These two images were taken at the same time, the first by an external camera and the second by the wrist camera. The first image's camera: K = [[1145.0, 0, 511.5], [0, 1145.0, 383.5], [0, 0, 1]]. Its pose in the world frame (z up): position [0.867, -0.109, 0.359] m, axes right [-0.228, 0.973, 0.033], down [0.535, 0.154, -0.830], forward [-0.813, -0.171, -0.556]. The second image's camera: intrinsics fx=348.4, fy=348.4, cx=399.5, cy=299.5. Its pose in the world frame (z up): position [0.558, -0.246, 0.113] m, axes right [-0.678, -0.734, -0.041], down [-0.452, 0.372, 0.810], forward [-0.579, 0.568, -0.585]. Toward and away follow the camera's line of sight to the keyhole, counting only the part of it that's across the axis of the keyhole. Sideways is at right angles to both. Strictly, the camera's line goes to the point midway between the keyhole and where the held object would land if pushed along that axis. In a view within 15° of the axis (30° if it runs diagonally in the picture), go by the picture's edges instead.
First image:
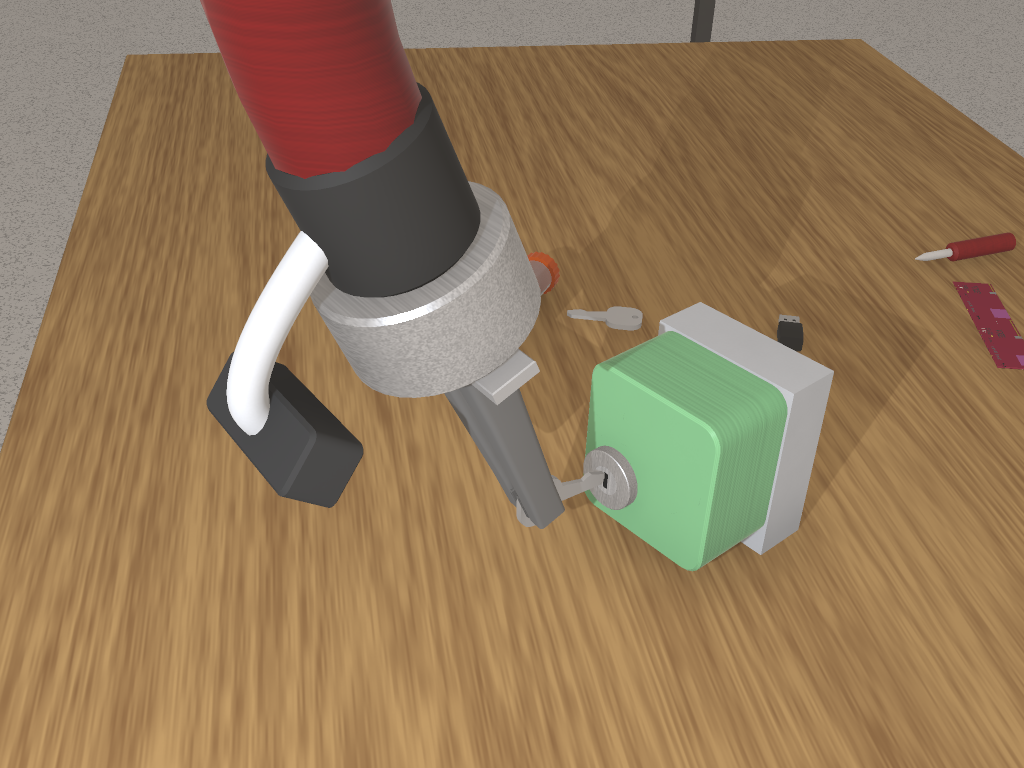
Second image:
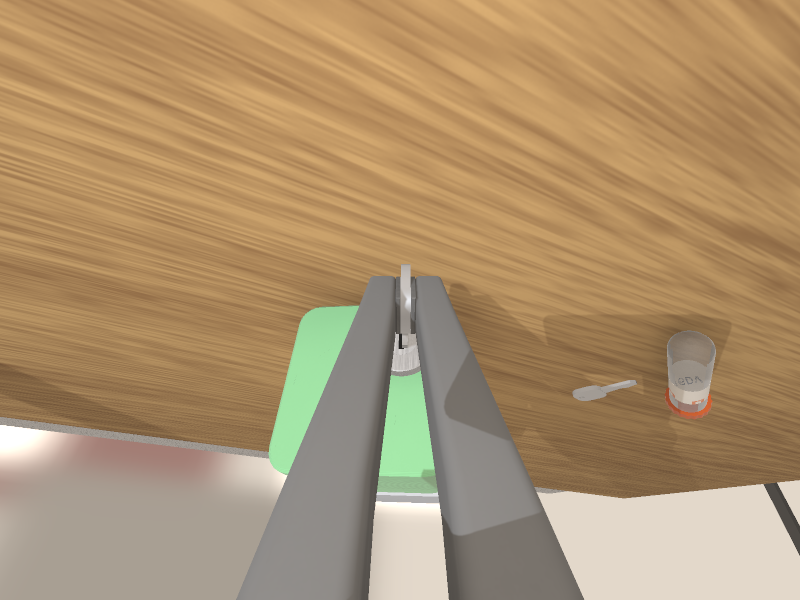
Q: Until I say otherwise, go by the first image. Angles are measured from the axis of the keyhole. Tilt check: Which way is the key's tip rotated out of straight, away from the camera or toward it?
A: The tip is rotated 4° toward the camera.

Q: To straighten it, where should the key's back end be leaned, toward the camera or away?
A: It should be leaned toward the camera.

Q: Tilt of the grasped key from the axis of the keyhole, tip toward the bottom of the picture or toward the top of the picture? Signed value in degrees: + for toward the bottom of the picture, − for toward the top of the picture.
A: 5

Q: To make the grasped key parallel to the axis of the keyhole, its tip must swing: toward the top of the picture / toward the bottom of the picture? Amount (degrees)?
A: Up, 5°
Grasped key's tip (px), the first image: (603, 474)
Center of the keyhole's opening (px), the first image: (605, 480)
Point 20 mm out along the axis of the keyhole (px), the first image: (573, 498)
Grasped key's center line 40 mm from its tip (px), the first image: (530, 504)
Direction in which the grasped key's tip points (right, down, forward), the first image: [0.83, -0.29, 0.48]
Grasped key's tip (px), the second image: (404, 345)
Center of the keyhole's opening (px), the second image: (401, 340)
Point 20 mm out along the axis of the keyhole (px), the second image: (395, 316)
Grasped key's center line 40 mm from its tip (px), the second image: (405, 291)
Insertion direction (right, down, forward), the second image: [0.12, 0.58, 0.80]
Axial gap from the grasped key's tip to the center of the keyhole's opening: 0.3 mm
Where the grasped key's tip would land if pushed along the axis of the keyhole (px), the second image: (404, 345)
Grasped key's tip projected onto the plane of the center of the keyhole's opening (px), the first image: (603, 474)
